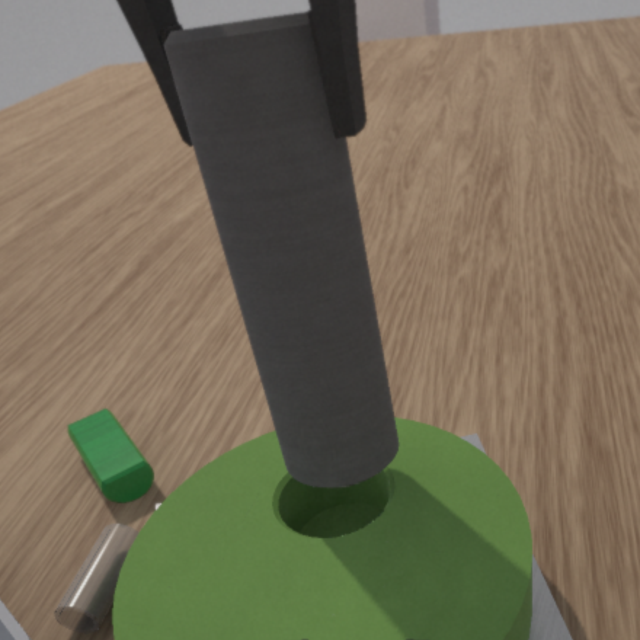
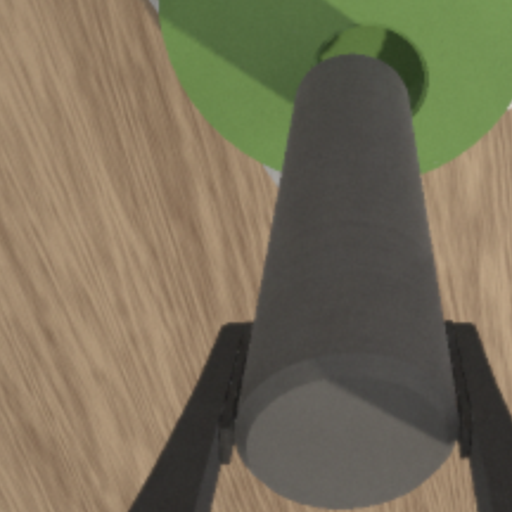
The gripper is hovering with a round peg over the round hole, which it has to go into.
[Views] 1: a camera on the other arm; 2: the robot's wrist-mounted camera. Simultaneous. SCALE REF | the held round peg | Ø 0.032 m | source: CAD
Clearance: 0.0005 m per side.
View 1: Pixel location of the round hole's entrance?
[333, 491]
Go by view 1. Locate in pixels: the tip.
[343, 456]
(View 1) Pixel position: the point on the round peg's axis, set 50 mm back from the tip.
[305, 289]
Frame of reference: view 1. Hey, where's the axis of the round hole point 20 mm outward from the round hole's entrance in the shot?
[320, 438]
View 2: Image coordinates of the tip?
[352, 103]
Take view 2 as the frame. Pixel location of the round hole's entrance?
[369, 80]
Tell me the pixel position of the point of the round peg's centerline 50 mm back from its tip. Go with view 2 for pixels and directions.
[351, 208]
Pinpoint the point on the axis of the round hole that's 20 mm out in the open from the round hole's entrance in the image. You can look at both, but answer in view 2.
[366, 105]
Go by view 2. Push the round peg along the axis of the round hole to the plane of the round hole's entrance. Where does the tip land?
[354, 88]
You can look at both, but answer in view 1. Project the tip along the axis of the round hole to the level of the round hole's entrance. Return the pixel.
[350, 487]
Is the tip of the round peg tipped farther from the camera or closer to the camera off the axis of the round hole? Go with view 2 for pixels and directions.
Closer
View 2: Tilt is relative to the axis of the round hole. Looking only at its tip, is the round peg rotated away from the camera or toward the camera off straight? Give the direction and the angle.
Toward the camera, 5°
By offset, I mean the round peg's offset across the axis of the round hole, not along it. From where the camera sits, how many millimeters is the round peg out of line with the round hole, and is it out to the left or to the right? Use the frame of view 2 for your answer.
4.0 mm, to the left
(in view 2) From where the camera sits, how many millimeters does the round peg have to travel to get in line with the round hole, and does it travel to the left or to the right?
4.0 mm, to the right
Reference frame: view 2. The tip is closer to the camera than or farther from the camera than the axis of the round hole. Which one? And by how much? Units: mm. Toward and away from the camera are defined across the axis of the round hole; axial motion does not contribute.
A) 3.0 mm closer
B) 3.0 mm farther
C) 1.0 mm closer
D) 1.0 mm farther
B
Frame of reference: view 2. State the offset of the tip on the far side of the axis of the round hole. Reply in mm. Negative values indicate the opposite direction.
3.0
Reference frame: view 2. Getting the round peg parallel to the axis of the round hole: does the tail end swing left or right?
Left
